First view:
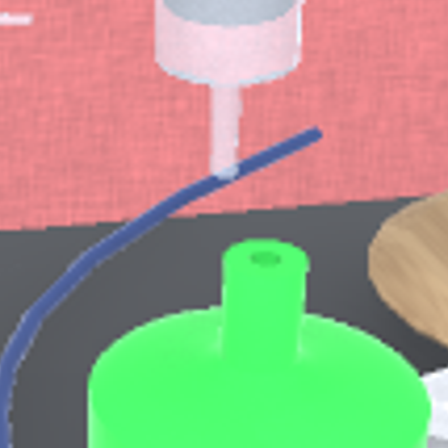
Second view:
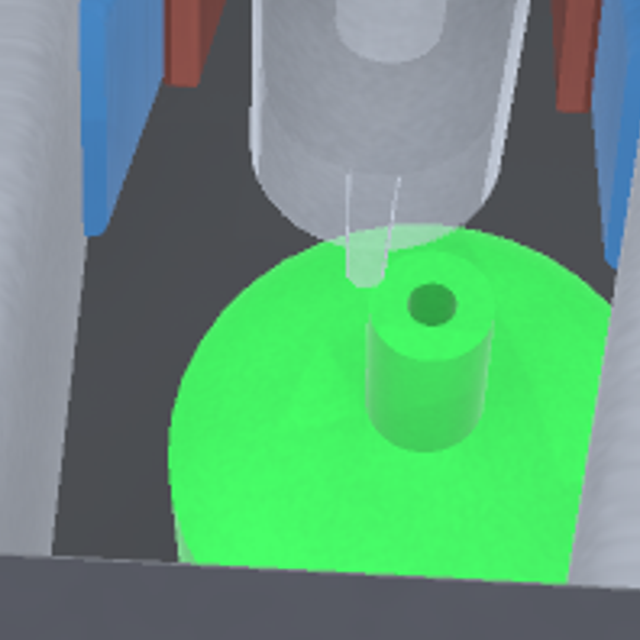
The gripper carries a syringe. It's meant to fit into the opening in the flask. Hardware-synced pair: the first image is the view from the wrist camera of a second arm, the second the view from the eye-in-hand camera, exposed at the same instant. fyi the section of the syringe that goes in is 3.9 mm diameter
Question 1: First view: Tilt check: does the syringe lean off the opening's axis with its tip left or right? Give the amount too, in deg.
Right, 1.1°

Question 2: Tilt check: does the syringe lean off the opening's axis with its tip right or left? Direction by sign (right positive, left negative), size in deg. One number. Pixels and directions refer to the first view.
1.1

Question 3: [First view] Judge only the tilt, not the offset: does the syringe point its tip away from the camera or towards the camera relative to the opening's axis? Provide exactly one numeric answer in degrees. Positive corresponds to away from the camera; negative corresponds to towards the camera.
2.8

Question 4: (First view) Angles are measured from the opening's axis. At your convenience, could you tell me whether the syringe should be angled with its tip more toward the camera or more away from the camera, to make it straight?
Toward

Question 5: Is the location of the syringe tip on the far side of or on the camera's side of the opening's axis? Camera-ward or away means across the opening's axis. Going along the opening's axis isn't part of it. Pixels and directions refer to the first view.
Far side

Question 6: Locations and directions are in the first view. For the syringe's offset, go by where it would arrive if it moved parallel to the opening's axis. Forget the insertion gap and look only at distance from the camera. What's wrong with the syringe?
Too far from the camera.
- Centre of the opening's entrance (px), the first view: [265, 258]
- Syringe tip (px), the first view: [223, 172]
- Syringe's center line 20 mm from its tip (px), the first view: [228, 32]
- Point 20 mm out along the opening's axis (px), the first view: [275, 119]
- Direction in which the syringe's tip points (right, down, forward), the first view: [0.06, 0.86, 0.51]
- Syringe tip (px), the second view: [365, 270]
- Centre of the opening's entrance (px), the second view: [432, 304]
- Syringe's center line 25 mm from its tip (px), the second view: [384, 70]
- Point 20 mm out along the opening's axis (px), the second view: [443, 156]
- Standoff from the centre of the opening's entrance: 1.06 cm
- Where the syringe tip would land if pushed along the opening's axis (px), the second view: [362, 345]
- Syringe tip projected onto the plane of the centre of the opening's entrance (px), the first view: [220, 244]

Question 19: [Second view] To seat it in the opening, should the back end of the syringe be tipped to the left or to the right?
left

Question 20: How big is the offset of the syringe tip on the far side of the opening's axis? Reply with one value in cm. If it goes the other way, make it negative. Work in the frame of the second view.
-0.42

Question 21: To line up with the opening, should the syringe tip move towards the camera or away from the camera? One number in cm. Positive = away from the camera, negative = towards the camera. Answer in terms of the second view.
0.42
